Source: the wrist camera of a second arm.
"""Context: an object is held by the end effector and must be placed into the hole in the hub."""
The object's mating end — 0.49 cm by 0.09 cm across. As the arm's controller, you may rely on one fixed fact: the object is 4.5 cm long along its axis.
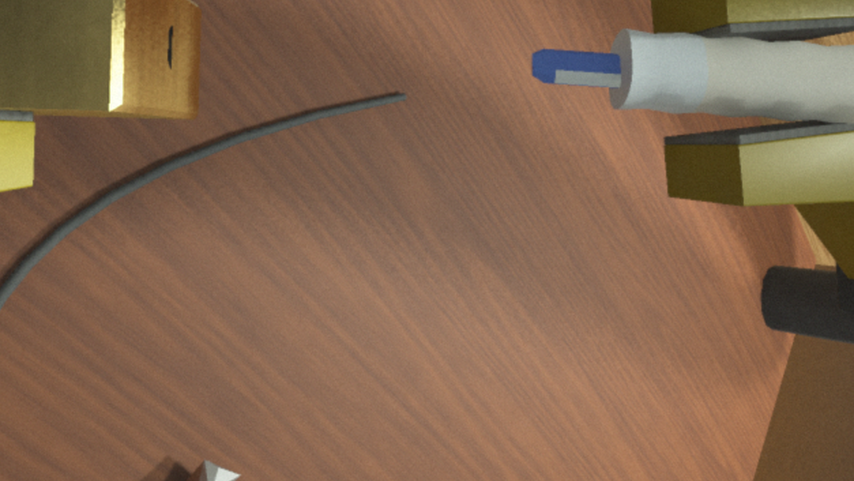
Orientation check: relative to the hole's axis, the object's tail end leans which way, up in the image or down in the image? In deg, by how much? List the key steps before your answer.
Tip at (532, 63)
30 mm back along its center line: (764, 79)
If it were straight, that would be at (758, 72)
The difference has a component of 6.6 px down in the image
At about 7.83 px/mm, that's 6.6 / 7.83 = 0.8 mm
Its tail end leans asin(0.8 / 30) = 2° that way, so its tip points up in the image
=> Down, 2°
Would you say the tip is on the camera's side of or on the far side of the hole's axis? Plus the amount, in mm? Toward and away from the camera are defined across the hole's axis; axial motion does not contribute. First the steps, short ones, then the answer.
Tip at (532, 63), hole at (170, 46)
Gap along the axis ≈ 44.6 mm
Pushed straight in, it lands at (165, 48)
Its miss has a component of 4.7 px towards the camera
Scale that way ≈ 3.07 px/mm
Offset = 4.7 / 3.07 = 1.5 mm
=> Camera's side, 1.5 mm
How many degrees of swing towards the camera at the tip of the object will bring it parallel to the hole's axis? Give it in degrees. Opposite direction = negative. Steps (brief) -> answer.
If it were straight, the object would be seen about 103° from end-on
It's seen about 100° from end-on
Its tail end leans 103 - 100 = 3° towards the camera, so its tip points away from the camera
=> 3
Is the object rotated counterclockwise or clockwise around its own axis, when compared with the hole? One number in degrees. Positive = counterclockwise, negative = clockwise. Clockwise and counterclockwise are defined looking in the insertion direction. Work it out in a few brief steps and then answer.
Across its tip, its midline runs from (532, 53) to (532, 74)
Matched to the hole, that would run from (533, 51) to (531, 75)
So it's rolled about 20° clockwise
=> -20
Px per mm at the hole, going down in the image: 8.3
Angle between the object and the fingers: 18°
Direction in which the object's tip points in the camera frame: [-1.00, -0.06, -0.04]
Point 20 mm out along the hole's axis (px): (336, 53)
